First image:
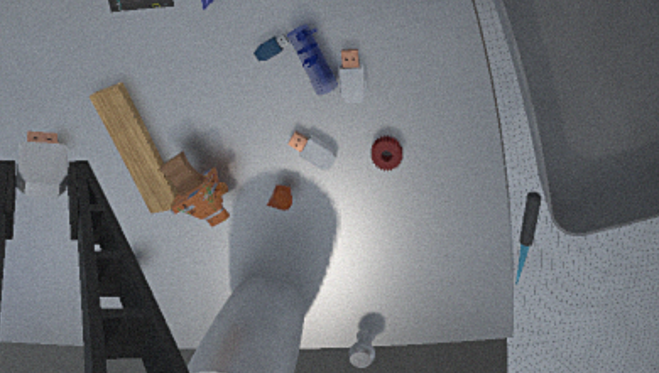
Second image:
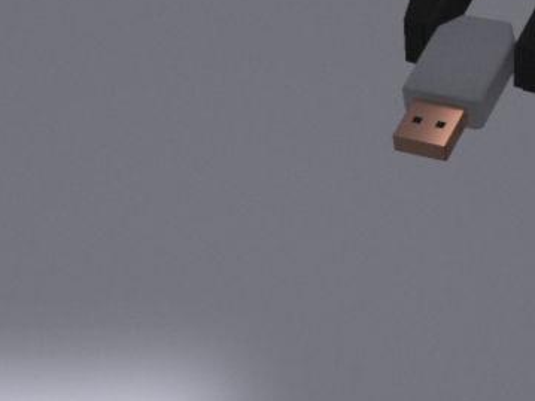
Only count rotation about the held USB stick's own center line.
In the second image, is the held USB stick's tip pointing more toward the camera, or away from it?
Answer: Toward

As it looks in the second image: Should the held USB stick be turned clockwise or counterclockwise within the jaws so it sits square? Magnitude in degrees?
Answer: Clockwise, 5°

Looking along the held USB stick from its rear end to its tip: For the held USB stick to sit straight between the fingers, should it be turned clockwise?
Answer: No
